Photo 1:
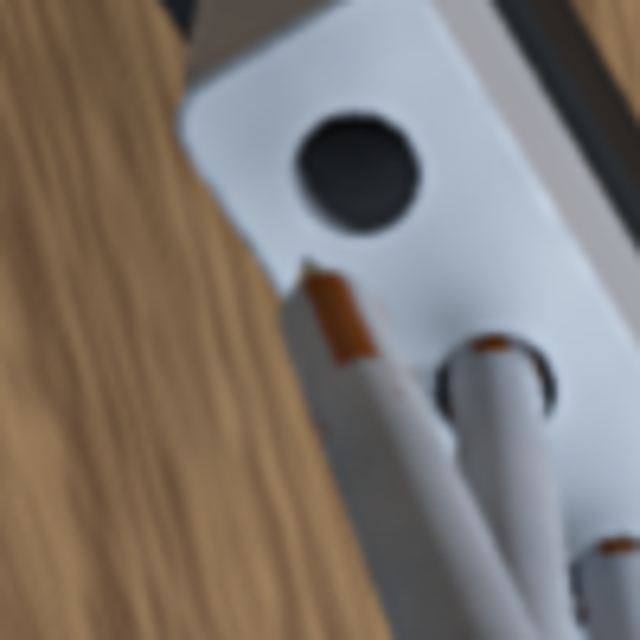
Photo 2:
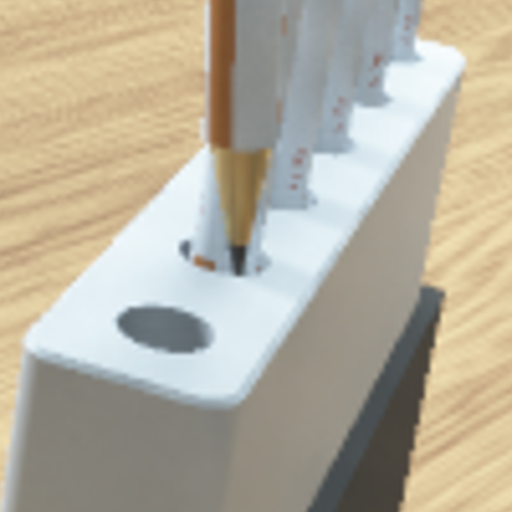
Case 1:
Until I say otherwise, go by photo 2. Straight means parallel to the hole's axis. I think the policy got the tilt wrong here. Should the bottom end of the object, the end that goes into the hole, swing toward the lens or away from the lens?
away
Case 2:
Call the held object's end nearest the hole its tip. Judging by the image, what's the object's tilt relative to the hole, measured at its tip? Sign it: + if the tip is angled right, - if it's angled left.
8°
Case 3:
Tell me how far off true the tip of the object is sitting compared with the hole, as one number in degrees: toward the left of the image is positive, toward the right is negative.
-8°
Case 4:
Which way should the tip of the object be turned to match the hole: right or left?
Left
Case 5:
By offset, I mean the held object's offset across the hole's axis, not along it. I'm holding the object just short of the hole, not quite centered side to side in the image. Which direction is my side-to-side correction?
Leftward.
